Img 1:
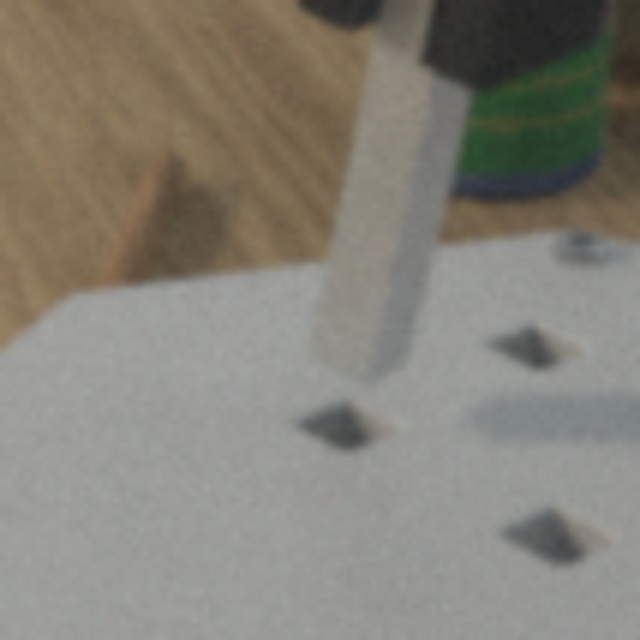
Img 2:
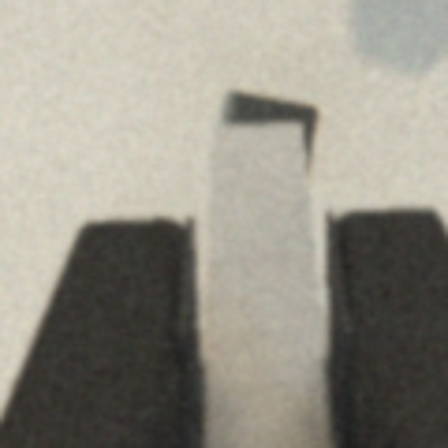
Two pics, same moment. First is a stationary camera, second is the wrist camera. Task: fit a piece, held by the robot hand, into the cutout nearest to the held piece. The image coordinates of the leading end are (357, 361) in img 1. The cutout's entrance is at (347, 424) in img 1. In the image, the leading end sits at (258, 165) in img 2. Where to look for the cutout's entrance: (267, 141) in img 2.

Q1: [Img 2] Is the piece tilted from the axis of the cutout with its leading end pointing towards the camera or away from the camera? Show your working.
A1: If it were straight, the piece would be seen about 27° from end-on
It's seen about 23° from end-on
Its tail end leans 27 - 23 = 4° towards the camera, so its leading end points away from the camera
=> Away
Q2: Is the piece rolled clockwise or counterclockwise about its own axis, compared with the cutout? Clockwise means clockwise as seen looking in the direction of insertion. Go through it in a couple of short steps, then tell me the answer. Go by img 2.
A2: Across its leading end, its midline runs from (212, 167) to (303, 164)
Matched to the cutout, that would run from (213, 160) to (302, 171)
So it's rolled about 10° counterclockwise
=> Counterclockwise
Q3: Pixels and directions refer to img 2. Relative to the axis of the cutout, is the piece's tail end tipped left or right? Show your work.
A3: Leading end at (258, 165)
30 mm back along its center line: (264, 339)
If it were straight, that would be at (193, 353)
The difference has a component of 61.7 px right
At about 14.38 px/mm, that's 61.7 / 14.38 = 4.3 mm
Its tail end leans asin(4.3 / 30) = 8° that way, so its leading end points left
=> Right
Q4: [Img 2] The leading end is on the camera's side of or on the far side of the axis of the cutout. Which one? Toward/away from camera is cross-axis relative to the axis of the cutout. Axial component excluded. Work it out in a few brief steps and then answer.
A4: Img 2: leading end at (258, 165), cutout at (267, 141)
Img 1: leading end at (357, 361), cutout at (347, 424)
Let g be the gap along the axis, d the offset away from img 2's camera, and s the offset to the right in img 2
s ≈ -0.1 mm
In img 2 it looks 2.3 mm out along the axis: 0.44 g + 0.9 d = 2.3
In img 1 it looks 6.7 mm out along the axis: 0.88 g - 0.28 d - 0.38 s = 6.7
Solving: g = 7.3 mm, d = -1.0 mm
=> Camera's side
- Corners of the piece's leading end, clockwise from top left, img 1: (305, 356), (349, 333), (409, 366), (365, 390)
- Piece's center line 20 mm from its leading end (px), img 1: (394, 196)
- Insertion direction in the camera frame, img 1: [0.02, 0.92, 0.38]
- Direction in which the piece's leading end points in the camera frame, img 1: [-0.13, 0.88, 0.46]
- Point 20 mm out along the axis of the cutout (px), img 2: (231, 246)
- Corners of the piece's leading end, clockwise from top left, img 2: (211, 125), (302, 121), (304, 205), (214, 209)
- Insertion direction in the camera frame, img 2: [0.12, -0.29, 0.95]
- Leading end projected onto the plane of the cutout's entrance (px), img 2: (269, 131)
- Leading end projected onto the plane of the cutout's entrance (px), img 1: (355, 421)
